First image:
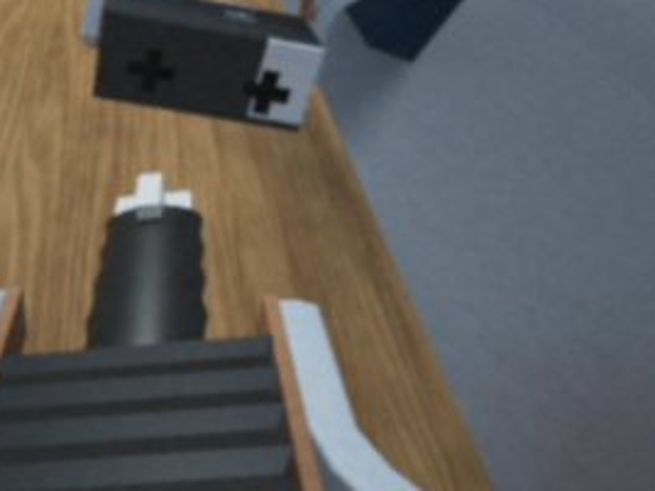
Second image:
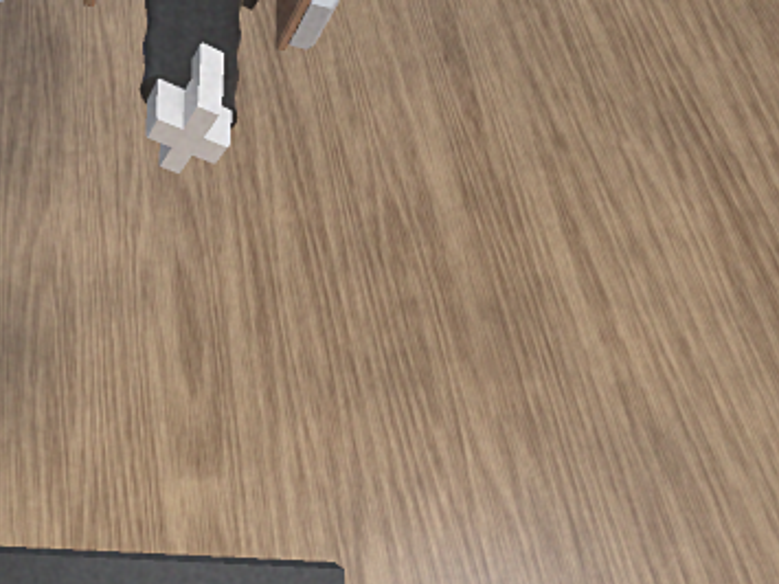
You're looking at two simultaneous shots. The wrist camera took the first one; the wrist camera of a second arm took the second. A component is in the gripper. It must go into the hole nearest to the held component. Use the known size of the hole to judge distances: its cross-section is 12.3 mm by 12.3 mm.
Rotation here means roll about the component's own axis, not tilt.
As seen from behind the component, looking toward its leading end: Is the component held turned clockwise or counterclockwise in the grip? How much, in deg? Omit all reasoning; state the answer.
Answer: Counterclockwise, 10.6°
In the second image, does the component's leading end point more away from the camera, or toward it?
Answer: Toward
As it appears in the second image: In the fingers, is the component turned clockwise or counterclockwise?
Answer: Clockwise
